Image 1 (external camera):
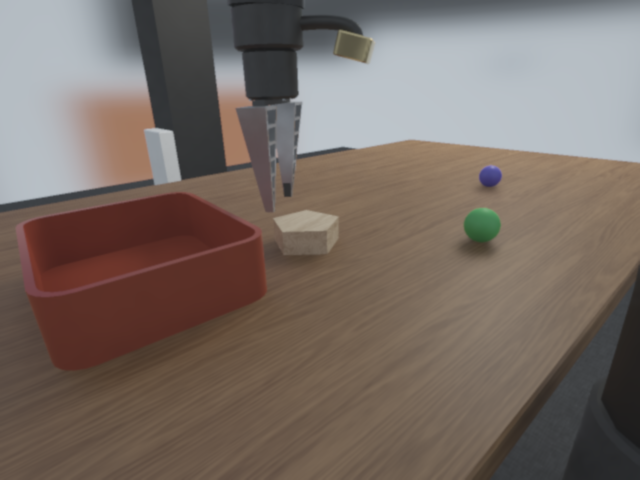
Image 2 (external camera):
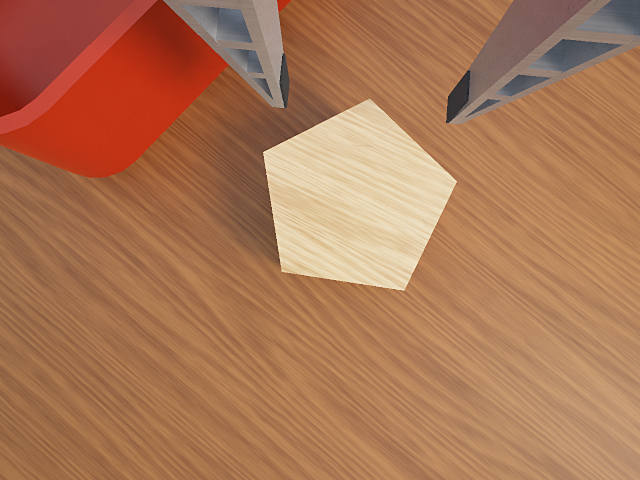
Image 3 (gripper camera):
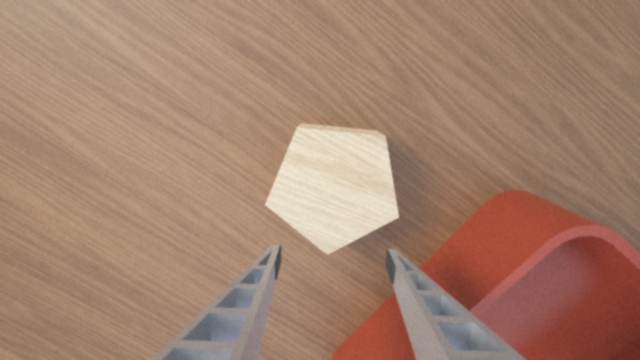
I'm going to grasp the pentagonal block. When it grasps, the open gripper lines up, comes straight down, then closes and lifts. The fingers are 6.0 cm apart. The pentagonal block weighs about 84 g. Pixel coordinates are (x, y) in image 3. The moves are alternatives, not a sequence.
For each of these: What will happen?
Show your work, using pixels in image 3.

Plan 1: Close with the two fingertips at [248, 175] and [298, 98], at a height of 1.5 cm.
Way in: clear.
Between the pads: nothing. They close 0.4 cm to the side of it.
Answer: The fingers miss it, and close on air.

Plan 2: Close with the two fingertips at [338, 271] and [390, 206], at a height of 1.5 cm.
Way in: a finger hits the pentagonal block at [398, 216].
Answer: A finger hits the pentagonal block on the way in.
